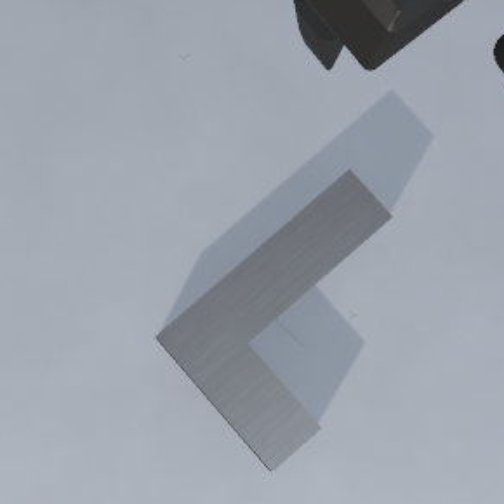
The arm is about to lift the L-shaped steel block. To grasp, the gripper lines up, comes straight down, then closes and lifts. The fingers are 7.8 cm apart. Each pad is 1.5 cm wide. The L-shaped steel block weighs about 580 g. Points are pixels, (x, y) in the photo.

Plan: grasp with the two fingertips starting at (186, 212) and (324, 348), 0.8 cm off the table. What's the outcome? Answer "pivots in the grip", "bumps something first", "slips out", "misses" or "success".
success
